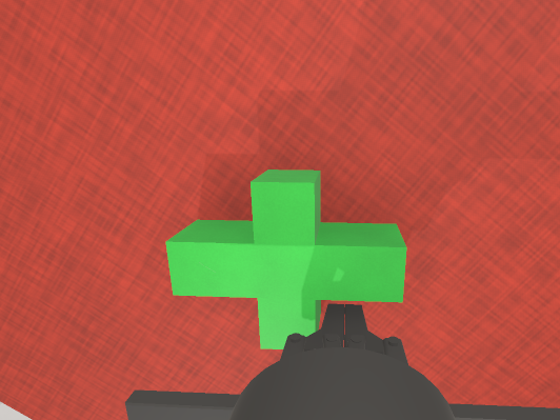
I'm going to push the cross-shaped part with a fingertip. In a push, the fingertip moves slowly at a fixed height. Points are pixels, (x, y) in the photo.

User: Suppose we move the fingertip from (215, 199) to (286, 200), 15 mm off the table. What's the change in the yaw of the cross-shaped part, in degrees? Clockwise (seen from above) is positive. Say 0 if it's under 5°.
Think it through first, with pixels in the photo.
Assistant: In the photo, it goes mostly right.
The center of mass is at (291, 257).
The push's line passes above the center of mass.
Pushing right, above the center of mass, turns it clockwise.
Answer: 24
